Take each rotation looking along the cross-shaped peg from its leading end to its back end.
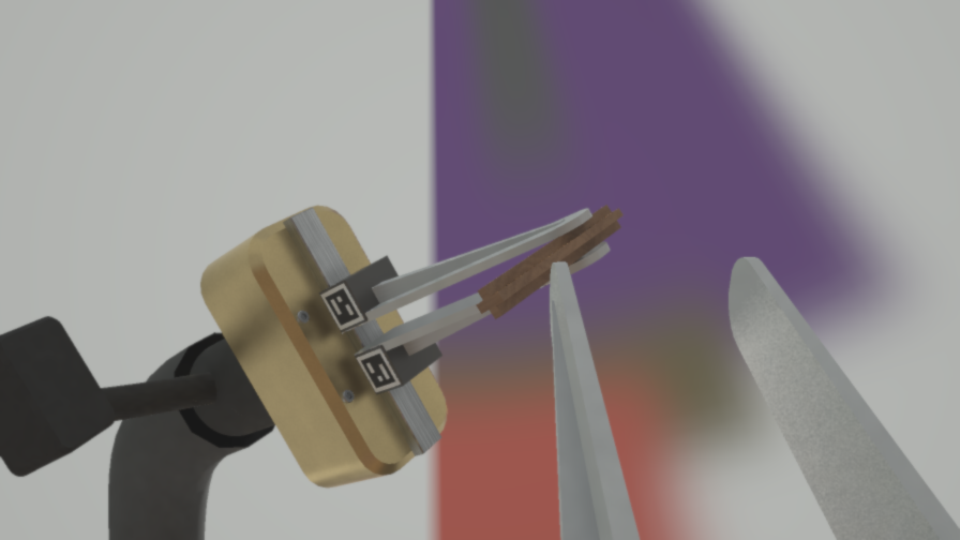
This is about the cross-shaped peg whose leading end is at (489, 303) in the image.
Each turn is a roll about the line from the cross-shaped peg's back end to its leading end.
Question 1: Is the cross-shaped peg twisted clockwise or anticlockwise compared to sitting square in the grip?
Anticlockwise
